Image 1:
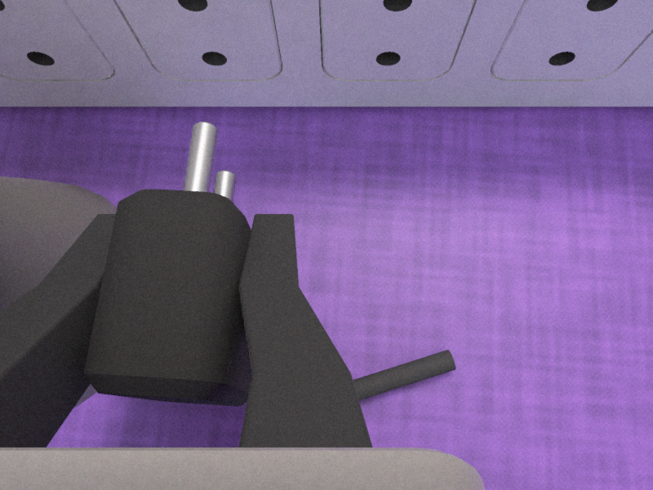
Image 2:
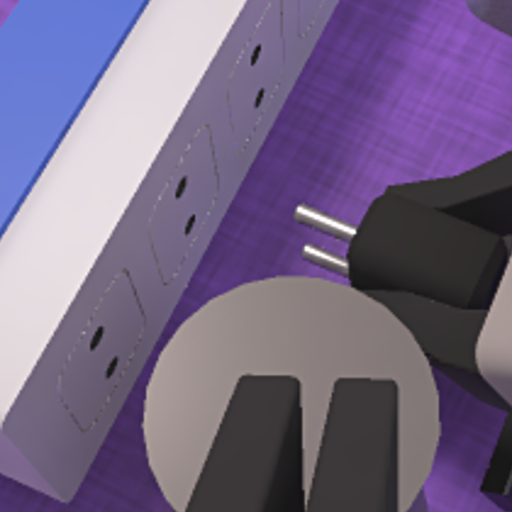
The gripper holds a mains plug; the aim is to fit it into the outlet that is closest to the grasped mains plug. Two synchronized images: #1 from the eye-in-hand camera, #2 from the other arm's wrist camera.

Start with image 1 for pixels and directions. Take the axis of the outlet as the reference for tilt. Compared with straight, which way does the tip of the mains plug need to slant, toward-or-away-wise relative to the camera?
Toward the camera

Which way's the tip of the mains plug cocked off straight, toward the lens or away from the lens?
Away

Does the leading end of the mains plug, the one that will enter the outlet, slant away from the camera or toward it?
away

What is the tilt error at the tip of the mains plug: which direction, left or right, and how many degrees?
Right, 4°

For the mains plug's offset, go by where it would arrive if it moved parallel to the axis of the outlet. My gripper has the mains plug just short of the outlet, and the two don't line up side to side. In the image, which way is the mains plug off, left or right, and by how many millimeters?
Right, 4 mm

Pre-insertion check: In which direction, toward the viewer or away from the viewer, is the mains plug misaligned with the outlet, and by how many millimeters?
Toward the viewer, 2 mm

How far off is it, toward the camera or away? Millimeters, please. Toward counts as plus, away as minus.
+2 mm

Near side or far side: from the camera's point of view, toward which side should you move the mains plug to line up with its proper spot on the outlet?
Far side
